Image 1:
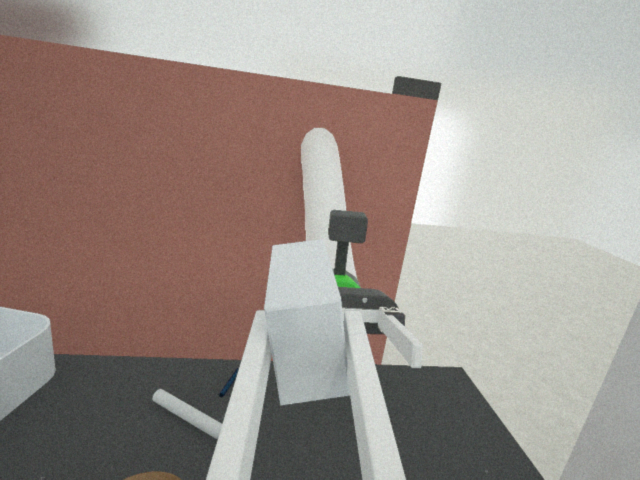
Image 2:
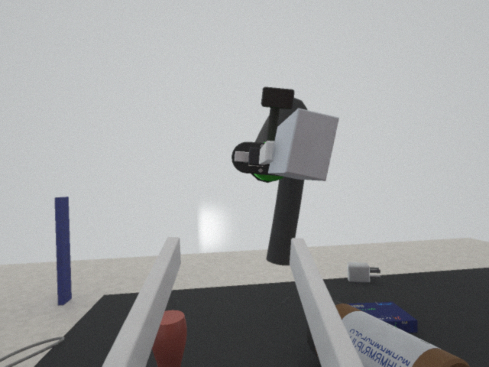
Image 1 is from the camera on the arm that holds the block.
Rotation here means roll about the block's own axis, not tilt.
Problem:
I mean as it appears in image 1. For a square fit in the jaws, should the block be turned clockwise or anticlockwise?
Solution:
Clockwise
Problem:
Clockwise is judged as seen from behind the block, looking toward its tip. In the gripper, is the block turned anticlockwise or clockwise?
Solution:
Anticlockwise
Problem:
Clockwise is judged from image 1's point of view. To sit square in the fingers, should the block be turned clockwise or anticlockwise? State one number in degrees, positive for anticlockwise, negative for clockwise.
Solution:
-7
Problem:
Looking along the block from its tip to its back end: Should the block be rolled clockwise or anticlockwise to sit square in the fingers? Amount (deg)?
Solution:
Anticlockwise, 7 degrees
